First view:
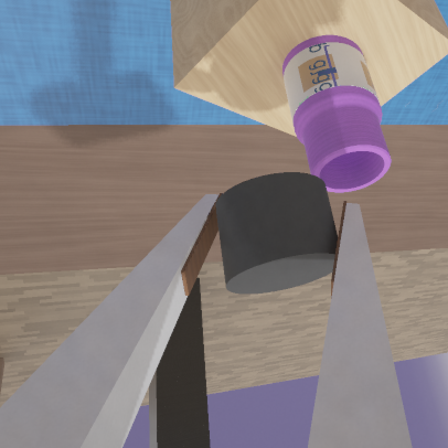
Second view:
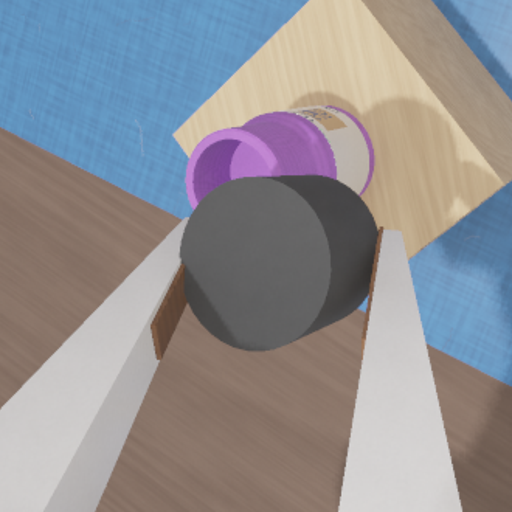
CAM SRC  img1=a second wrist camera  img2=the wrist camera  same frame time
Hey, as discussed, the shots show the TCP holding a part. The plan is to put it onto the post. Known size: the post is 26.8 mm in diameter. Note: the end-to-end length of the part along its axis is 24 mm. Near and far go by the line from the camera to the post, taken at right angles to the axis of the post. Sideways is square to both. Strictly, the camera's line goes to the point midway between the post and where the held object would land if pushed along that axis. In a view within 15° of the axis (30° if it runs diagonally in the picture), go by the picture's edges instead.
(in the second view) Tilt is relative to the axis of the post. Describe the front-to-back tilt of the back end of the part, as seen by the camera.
Leaning toward the camera
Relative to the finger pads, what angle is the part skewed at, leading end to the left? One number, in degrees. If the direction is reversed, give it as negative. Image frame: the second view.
-18.4
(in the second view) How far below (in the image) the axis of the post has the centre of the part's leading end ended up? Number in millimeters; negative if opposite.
20.0
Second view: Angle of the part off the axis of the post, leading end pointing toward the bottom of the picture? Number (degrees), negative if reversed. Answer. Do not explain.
7.4
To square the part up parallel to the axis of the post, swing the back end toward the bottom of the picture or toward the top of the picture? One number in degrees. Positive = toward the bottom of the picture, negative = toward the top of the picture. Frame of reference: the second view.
7.4
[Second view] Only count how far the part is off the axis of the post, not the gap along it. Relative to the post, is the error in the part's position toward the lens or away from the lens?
Toward the lens
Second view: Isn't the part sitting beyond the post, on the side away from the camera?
No
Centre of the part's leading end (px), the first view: (272,197)
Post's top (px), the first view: (352,171)
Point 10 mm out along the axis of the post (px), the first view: (359,196)
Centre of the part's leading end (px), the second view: (312,249)
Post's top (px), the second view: (232,185)
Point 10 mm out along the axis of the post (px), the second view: (206,192)
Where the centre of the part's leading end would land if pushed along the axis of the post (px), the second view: (331,239)
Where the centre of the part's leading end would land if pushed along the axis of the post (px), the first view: (268,171)
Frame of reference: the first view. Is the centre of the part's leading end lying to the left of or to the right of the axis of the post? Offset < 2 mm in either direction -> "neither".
Left
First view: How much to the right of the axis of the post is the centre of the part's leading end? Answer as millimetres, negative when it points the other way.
-25.8
